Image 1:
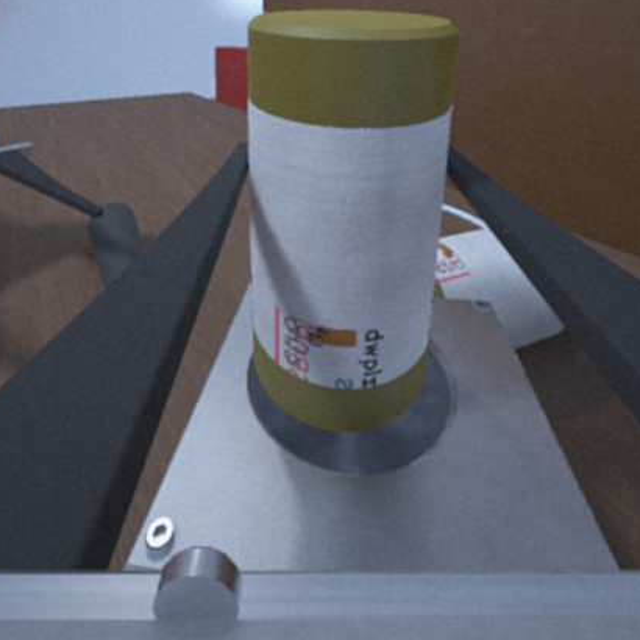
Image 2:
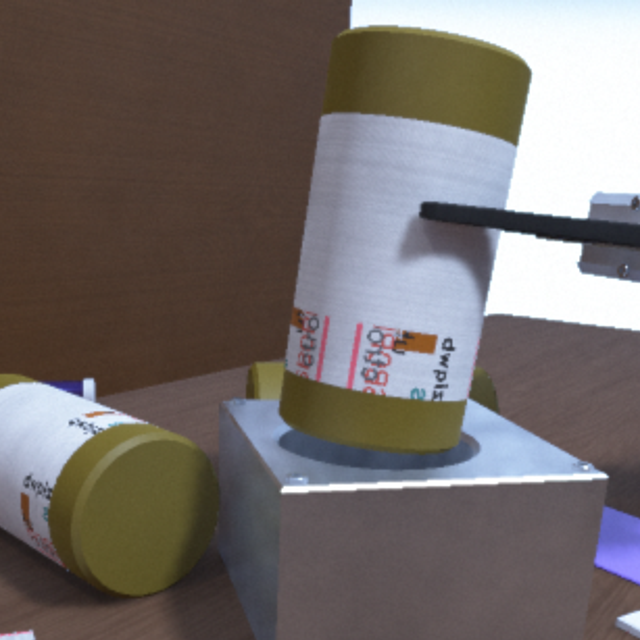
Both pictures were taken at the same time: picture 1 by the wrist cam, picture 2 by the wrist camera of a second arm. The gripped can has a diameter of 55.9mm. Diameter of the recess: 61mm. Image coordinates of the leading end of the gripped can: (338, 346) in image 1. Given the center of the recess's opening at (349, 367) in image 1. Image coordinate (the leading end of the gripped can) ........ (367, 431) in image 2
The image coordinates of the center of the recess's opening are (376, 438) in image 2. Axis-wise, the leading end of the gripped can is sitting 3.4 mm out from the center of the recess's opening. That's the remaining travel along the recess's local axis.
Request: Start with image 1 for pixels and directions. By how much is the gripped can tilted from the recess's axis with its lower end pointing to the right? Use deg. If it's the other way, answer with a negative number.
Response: -1.5

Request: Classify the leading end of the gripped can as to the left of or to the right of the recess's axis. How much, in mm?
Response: Left, 4 mm

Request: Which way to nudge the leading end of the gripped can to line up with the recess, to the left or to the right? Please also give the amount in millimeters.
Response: Right, 4 mm
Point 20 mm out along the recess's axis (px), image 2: (380, 375)
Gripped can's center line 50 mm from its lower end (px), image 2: (396, 265)
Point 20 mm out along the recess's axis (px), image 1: (350, 308)

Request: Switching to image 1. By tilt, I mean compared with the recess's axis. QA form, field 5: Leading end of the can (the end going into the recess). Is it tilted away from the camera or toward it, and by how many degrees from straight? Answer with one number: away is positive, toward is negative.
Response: 7.0°

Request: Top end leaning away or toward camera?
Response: toward
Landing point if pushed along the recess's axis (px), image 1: (338, 356)

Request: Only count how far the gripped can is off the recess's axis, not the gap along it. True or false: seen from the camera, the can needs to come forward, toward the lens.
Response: True
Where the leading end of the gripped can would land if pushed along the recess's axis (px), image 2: (366, 442)
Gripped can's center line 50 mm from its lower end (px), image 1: (343, 209)
